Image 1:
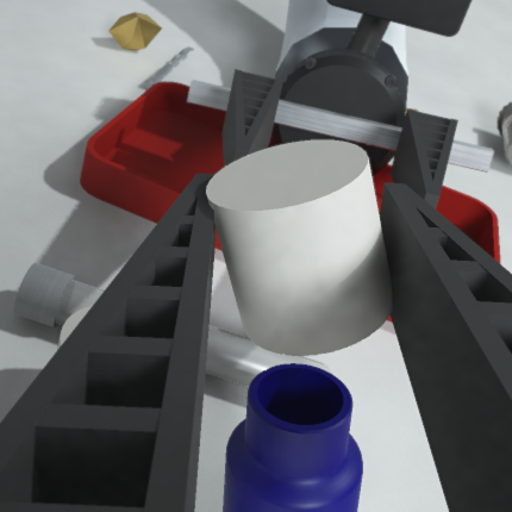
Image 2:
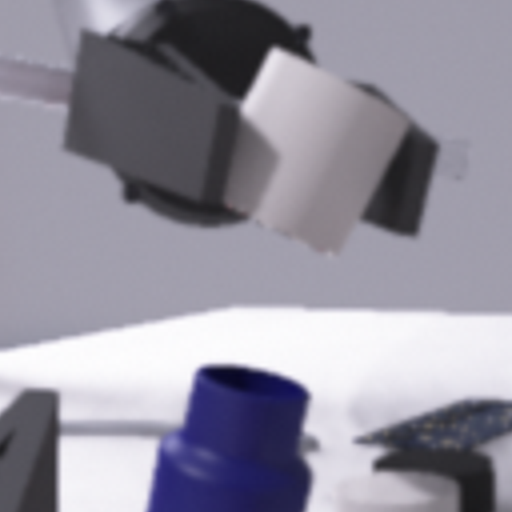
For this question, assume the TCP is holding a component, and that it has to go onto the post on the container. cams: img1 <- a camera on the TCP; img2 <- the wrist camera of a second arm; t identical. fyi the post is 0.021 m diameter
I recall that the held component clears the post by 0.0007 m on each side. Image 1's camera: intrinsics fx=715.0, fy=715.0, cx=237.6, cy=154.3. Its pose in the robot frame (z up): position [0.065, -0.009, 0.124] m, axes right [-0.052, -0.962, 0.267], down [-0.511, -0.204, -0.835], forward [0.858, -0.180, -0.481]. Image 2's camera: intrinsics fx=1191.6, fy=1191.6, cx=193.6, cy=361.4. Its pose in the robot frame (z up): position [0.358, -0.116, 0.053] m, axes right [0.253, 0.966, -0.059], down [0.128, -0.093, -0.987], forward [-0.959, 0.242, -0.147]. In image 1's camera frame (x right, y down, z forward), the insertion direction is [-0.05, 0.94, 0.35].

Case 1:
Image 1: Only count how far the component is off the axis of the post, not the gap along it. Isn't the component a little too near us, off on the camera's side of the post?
Yes
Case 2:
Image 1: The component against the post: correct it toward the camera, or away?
away
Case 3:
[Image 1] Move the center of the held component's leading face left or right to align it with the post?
Left
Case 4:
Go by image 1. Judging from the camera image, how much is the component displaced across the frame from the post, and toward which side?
2 mm toward the right
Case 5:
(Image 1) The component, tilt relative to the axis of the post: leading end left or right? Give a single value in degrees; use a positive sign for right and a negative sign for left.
16
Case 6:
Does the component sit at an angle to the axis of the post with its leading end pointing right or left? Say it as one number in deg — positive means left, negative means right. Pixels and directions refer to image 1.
-16
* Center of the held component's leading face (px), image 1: (317, 308)
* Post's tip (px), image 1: (300, 394)
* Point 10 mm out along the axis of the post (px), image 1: (304, 352)
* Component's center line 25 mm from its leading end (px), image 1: (287, 178)
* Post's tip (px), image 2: (253, 380)
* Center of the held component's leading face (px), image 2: (270, 222)
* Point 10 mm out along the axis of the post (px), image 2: (264, 325)
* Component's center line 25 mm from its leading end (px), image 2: (338, 92)
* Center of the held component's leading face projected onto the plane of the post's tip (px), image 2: (241, 364)
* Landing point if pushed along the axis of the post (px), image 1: (304, 429)
